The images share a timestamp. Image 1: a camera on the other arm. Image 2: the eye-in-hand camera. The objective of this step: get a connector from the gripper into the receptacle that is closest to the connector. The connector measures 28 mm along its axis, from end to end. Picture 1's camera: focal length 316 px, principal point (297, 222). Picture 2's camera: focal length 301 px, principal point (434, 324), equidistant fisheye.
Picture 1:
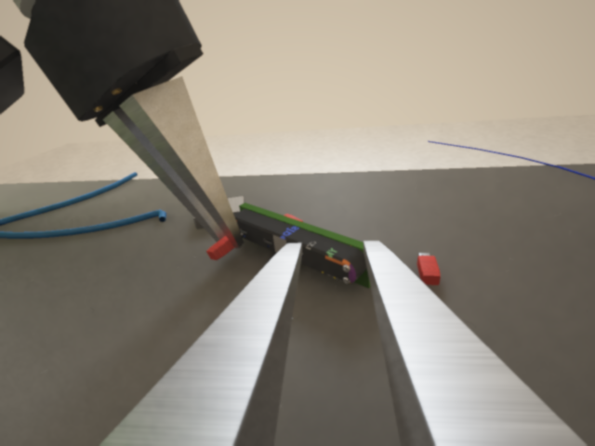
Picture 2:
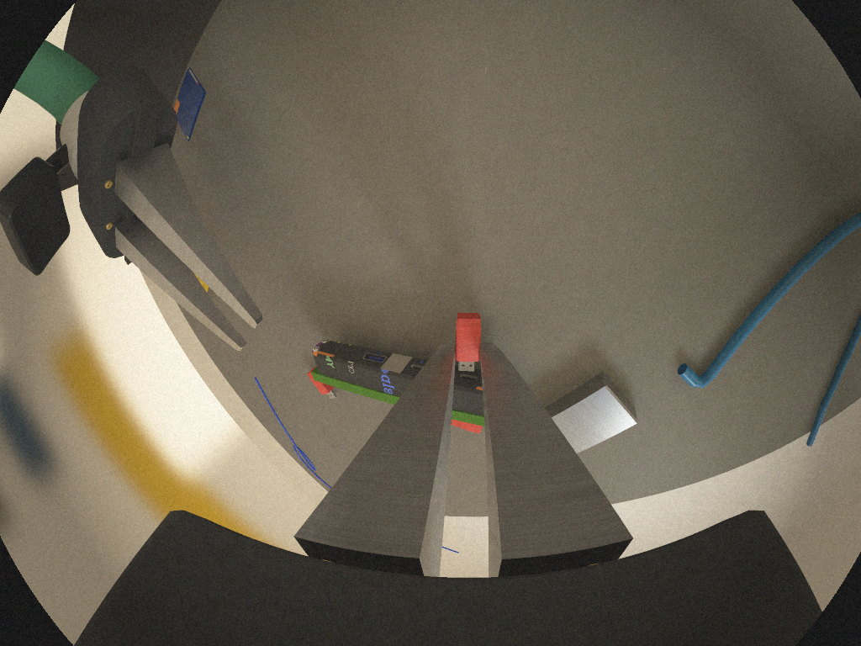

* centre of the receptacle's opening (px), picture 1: (243, 231)
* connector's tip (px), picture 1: (240, 233)
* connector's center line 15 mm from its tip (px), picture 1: (225, 245)
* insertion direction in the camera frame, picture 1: [0.65, -0.42, 0.64]
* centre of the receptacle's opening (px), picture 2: (468, 376)
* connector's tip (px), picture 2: (466, 370)
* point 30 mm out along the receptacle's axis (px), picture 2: (468, 323)
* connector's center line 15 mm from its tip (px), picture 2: (467, 342)
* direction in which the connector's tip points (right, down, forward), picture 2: [0.01, 0.92, 0.39]
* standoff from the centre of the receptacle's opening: 4 mm
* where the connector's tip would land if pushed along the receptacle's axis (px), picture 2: (466, 375)
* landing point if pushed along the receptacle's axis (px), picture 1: (244, 231)
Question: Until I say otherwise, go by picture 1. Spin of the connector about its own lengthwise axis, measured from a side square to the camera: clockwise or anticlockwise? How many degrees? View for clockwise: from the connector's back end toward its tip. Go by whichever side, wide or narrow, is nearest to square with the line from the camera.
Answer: Can't tell exactly from this view: somewhere between 57° clockwise and 14° clockwise. I'd look again from closer, or from another side.
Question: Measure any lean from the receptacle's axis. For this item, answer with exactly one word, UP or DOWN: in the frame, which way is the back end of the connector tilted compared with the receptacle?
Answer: DOWN
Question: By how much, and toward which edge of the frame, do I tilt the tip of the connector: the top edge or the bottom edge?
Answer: 6° toward the bottom edge
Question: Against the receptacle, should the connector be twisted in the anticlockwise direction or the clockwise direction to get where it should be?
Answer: clockwise
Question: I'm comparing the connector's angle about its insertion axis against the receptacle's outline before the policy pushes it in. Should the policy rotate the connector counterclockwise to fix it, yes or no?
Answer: No.
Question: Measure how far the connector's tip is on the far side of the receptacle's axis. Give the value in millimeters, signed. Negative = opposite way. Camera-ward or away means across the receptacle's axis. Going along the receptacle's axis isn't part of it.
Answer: -1
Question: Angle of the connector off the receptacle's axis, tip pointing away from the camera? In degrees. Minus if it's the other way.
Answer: -4
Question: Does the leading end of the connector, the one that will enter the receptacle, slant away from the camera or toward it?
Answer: toward
